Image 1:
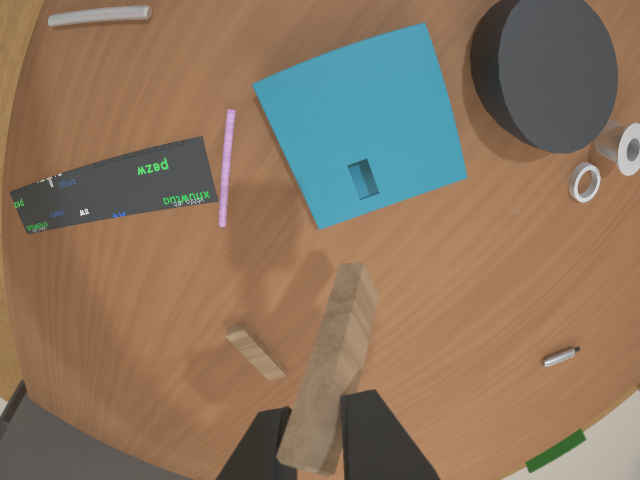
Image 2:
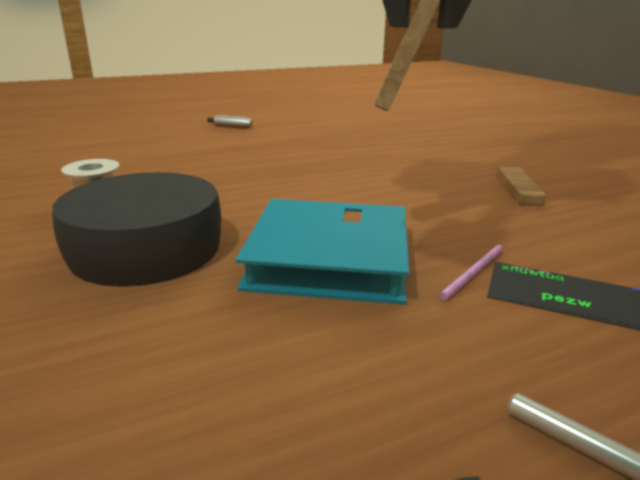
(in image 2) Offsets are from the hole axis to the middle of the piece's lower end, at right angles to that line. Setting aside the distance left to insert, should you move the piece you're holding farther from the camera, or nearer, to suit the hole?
Nearer
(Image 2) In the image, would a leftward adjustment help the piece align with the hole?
Yes
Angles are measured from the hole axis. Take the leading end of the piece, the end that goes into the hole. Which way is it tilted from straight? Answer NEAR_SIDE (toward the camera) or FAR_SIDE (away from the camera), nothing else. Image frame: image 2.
NEAR_SIDE
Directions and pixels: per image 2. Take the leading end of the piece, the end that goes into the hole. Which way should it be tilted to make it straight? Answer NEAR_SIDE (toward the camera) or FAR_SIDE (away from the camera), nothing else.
FAR_SIDE
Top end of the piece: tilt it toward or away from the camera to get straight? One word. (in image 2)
toward
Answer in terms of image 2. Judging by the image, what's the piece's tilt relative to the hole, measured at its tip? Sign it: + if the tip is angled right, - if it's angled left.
-21°
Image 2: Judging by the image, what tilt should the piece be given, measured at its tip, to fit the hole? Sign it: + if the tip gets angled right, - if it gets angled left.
21°
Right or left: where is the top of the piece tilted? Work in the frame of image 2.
right
